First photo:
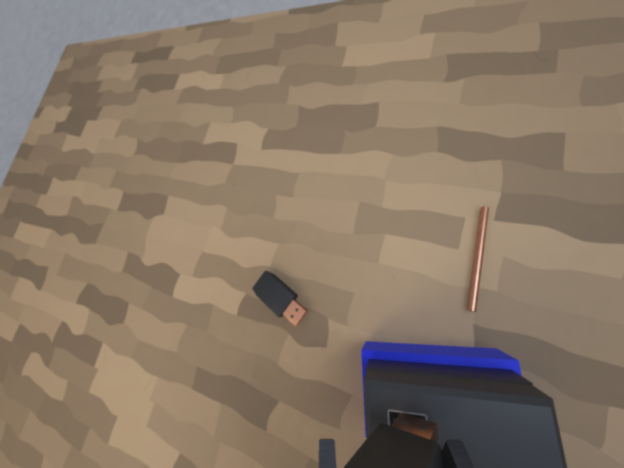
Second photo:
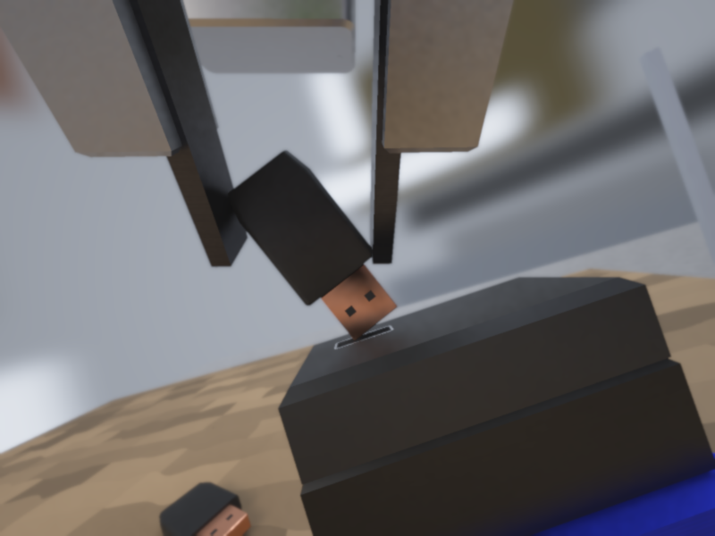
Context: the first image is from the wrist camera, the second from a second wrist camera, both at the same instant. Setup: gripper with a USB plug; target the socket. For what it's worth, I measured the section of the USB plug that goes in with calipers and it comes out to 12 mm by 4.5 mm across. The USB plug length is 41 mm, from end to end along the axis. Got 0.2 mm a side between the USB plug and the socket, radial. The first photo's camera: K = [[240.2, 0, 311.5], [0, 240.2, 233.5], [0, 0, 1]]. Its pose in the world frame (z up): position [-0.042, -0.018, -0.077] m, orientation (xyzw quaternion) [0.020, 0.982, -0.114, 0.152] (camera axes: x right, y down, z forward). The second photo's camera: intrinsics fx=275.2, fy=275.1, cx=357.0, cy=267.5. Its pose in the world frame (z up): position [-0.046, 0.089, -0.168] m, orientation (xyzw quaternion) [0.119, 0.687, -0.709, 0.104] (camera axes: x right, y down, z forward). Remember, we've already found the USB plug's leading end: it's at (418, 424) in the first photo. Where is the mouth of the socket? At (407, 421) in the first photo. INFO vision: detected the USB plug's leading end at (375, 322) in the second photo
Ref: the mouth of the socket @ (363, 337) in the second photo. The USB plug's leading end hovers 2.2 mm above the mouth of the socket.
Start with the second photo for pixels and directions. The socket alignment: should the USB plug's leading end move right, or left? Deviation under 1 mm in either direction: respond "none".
Left

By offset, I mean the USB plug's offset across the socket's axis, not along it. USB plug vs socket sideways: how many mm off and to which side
3.6 mm, right

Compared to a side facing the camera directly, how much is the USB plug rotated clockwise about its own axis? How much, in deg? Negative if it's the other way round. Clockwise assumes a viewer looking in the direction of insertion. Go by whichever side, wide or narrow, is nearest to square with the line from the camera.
3

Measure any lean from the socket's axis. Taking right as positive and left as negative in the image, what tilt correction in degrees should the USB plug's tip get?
-20°

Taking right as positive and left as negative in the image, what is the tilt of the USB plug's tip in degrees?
20°

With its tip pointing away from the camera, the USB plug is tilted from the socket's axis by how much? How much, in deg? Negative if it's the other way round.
3

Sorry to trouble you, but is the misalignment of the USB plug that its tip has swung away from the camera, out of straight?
Yes

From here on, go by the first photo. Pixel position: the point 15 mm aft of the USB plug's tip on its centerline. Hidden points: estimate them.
(405, 449)

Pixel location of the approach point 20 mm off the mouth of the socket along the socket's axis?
(412, 457)

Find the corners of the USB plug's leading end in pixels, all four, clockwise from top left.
(400, 411), (437, 422), (438, 438), (401, 425)

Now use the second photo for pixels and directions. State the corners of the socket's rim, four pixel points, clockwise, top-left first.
(337, 343), (388, 326), (391, 330), (336, 348)

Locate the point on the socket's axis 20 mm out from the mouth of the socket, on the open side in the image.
(335, 251)

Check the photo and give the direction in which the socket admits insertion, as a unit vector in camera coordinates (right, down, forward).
[0.31, 0.95, -0.03]

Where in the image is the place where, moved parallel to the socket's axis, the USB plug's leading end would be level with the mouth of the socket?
(378, 331)

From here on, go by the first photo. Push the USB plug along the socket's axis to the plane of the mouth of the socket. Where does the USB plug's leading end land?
(418, 421)

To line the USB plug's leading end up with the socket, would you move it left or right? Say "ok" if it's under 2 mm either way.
Left
